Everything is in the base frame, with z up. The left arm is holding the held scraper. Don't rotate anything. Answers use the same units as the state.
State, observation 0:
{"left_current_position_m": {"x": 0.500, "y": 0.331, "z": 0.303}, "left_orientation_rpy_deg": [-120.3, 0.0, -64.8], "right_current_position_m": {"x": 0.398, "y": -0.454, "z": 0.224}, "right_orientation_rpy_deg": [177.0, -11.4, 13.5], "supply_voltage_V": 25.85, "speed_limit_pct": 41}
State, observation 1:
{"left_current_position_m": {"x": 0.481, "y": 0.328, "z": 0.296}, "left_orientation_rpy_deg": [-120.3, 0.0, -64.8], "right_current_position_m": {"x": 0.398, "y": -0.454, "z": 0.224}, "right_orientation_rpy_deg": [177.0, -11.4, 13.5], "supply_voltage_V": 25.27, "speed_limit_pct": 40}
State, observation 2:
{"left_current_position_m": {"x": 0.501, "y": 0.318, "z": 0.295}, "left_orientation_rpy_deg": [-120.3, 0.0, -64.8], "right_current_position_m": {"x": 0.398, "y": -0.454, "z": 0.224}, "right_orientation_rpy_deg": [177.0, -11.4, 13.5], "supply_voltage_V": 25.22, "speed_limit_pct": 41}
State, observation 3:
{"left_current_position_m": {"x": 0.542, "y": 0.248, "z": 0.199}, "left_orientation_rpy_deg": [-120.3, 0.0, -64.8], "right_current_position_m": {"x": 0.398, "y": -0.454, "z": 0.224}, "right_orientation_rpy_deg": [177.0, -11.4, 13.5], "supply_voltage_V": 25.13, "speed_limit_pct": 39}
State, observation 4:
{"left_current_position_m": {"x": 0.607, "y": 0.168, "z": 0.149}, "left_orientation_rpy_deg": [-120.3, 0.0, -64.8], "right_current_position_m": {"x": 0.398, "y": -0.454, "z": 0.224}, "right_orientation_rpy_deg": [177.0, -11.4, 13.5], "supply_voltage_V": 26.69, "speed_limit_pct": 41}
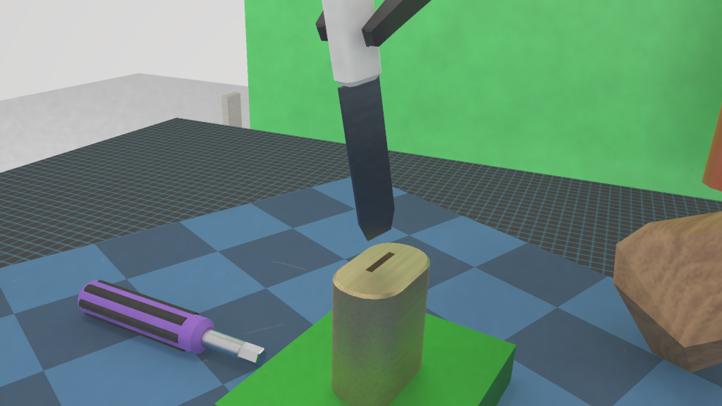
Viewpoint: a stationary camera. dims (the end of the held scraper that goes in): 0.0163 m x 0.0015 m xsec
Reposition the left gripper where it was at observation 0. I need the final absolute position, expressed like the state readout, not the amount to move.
{"x": 0.500, "y": 0.331, "z": 0.303}
